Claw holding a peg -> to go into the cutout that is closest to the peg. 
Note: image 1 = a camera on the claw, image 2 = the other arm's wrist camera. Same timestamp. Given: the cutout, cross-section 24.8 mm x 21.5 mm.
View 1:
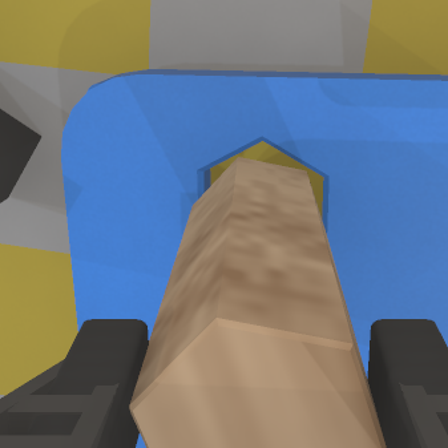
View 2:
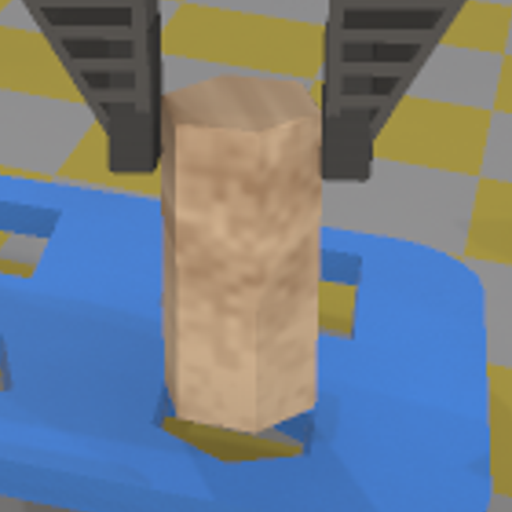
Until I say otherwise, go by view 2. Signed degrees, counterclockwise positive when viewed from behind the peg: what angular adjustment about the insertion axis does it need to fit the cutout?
-18
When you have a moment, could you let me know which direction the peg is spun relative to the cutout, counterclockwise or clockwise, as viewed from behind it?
Counterclockwise
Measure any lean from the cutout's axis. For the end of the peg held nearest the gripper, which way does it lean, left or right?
left
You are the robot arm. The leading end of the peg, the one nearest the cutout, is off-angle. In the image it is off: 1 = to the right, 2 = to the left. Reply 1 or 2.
1
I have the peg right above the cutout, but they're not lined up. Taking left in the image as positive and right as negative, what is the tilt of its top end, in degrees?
8°
